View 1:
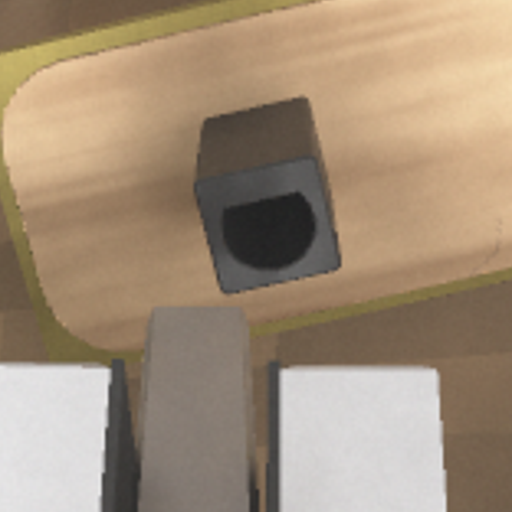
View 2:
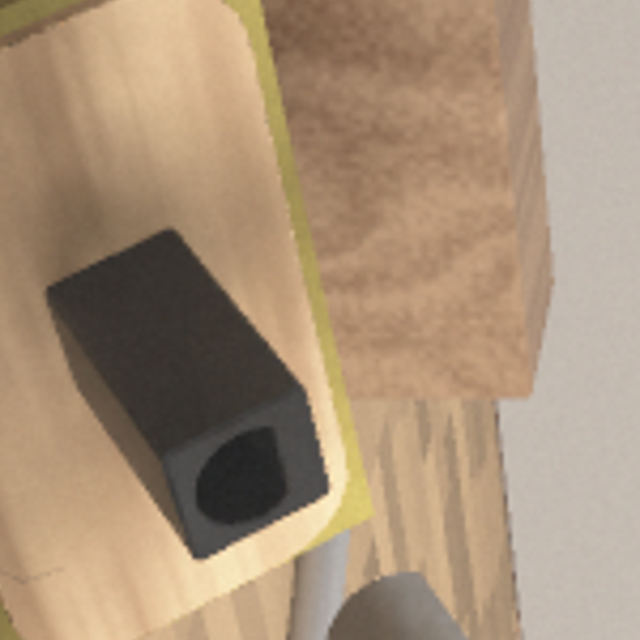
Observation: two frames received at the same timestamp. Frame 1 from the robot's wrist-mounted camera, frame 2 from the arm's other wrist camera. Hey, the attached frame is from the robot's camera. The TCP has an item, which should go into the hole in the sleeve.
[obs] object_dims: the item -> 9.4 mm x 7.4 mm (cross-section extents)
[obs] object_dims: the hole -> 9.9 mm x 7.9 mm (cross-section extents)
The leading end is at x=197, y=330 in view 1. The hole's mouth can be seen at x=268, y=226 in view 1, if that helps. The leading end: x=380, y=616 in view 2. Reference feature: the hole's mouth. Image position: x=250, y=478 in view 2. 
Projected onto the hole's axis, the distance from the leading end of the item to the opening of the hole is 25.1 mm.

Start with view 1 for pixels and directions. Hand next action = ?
Turn the item 13.5° anticlockwise, as seen from its tail end. Move the item 7 mm to the right and 2 mm nearer to the camera. Then push it straight in.
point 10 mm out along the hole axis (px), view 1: x=268, y=258
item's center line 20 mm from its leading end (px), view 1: x=195, y=431
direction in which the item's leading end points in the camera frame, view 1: [-0.01, -0.26, 0.97]
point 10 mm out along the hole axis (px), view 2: x=305, y=550
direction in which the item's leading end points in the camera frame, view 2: [-0.52, -0.67, 0.53]
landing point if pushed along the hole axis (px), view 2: x=231, y=422
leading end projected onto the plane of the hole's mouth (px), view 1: x=206, y=242
